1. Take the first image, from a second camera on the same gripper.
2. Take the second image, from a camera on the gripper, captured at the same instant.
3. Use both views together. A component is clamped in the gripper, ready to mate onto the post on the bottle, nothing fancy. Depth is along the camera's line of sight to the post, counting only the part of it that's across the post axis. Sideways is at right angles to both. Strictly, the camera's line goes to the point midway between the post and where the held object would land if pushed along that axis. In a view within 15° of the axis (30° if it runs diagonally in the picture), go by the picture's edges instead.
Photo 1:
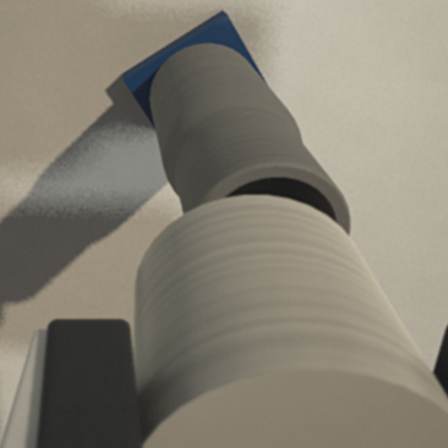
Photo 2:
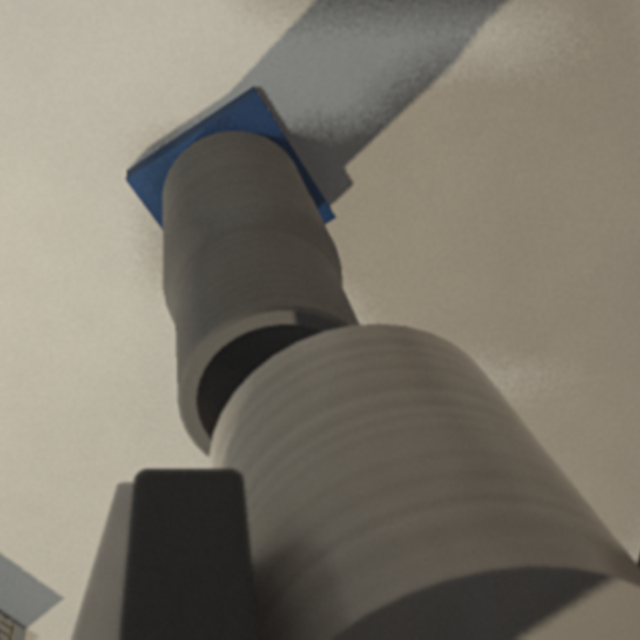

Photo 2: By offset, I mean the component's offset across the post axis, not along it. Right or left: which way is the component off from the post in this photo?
It's off to the right.
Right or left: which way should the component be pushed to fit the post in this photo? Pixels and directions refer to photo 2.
It should be pushed to the left.
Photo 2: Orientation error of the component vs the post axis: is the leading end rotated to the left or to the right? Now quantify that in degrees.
left, 3 degrees
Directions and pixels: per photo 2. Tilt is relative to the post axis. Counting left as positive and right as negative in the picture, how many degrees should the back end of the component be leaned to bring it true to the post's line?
3°
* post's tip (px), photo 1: (270, 235)
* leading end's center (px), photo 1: (247, 294)
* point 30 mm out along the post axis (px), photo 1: (355, 412)
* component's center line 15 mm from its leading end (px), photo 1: (271, 389)
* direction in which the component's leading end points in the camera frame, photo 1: [0.09, -0.39, 0.92]
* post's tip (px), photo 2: (280, 398)
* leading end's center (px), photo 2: (355, 452)
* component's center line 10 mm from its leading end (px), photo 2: (391, 532)
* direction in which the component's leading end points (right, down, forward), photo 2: [-0.09, -0.40, 0.91]
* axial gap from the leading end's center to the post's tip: 1.10 cm
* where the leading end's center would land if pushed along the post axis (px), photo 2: (331, 384)
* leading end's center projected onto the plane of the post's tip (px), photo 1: (229, 244)
